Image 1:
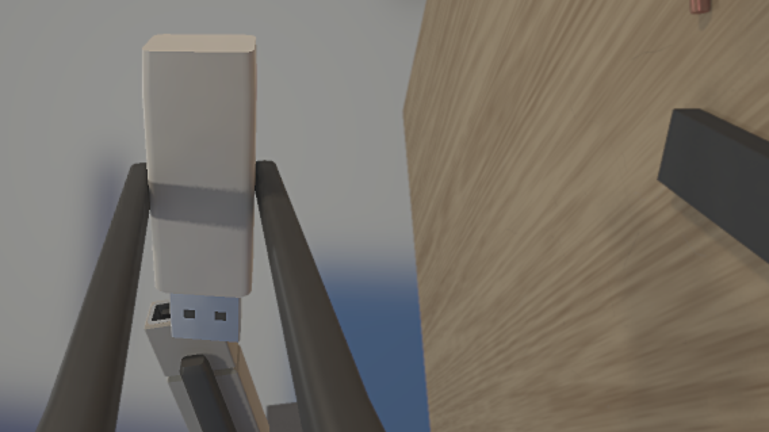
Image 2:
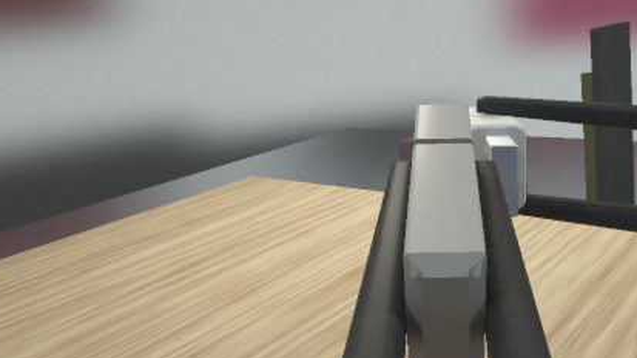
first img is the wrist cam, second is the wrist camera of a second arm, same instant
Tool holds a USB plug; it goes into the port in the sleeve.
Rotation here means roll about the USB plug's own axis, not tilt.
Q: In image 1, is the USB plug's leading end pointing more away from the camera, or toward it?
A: Away

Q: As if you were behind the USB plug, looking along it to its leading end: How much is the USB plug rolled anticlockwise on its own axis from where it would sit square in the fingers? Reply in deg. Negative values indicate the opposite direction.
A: -8
